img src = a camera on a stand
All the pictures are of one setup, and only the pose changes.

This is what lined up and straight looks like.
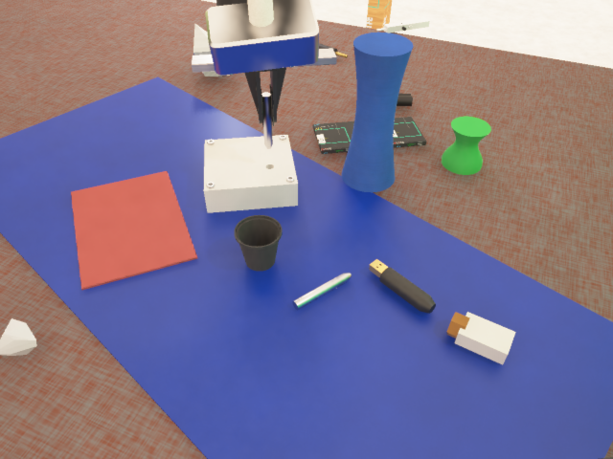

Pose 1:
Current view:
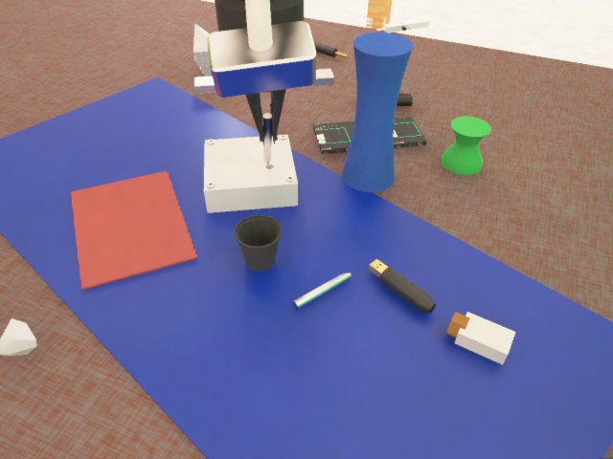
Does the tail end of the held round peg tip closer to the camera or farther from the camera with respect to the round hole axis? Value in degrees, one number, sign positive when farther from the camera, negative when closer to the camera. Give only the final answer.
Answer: -7.2
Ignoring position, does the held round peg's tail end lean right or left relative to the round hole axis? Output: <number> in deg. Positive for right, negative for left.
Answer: 2.4
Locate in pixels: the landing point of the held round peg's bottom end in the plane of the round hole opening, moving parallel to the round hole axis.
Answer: (267, 165)
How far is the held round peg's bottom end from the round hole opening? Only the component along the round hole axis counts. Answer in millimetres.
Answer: 3 mm

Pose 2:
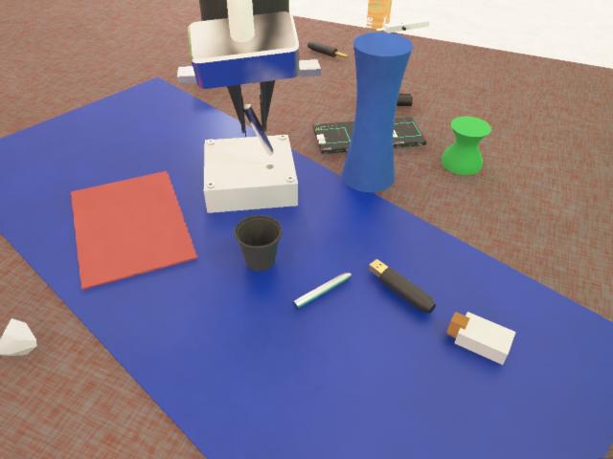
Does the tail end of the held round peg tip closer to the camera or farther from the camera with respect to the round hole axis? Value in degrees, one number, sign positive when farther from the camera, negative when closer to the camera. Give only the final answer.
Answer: -0.7
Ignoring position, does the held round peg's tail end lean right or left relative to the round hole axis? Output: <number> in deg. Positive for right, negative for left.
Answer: -21.1
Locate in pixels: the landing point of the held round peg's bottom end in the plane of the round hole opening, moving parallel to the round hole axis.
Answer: (272, 165)
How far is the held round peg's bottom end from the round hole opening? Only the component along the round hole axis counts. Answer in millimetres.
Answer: 12 mm

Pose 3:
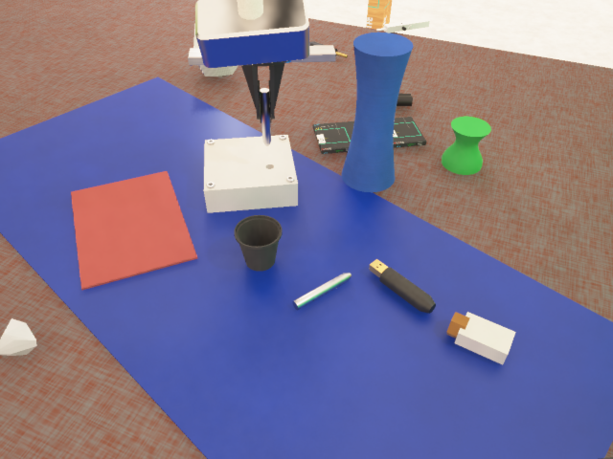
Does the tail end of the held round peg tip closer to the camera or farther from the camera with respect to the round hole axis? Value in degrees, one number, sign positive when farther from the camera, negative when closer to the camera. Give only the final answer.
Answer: 0.0
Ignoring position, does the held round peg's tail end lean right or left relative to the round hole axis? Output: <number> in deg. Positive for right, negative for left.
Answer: 0.0
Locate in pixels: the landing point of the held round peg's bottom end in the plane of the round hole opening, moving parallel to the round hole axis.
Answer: (268, 168)
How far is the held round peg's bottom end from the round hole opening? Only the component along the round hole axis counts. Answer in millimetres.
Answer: 24 mm

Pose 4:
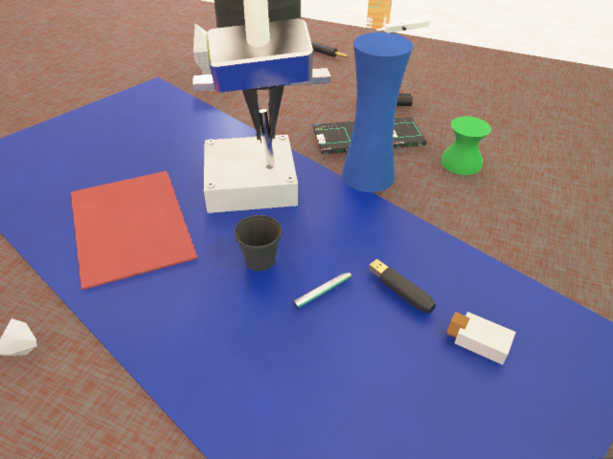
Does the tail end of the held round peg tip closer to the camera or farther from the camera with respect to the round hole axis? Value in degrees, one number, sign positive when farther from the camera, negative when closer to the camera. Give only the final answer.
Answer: 12.0
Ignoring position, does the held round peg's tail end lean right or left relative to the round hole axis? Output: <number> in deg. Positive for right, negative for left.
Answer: -6.0
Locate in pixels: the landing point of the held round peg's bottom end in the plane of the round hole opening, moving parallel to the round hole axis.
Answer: (271, 166)
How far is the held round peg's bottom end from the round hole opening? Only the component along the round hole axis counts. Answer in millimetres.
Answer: 1 mm
